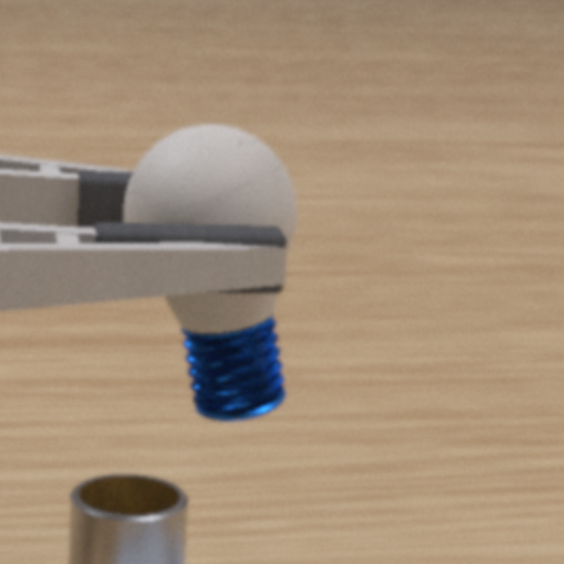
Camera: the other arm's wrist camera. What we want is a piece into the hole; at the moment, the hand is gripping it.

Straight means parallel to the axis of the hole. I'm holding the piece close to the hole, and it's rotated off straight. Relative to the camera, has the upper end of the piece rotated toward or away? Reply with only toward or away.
toward
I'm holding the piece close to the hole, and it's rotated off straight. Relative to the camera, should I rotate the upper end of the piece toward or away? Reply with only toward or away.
away
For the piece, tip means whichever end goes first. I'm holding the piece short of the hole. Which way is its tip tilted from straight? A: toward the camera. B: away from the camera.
B
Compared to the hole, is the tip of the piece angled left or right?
Right.
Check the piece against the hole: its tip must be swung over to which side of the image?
Left
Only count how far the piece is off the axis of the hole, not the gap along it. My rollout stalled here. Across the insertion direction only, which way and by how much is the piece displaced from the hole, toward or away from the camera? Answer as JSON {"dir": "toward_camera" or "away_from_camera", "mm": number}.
{"dir": "away_from_camera", "mm": 2}
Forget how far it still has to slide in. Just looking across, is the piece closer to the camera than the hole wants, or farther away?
farther away
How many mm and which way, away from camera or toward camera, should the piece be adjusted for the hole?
2 mm toward the camera.
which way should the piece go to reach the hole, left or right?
left
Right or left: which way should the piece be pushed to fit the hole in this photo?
It should be pushed to the left.
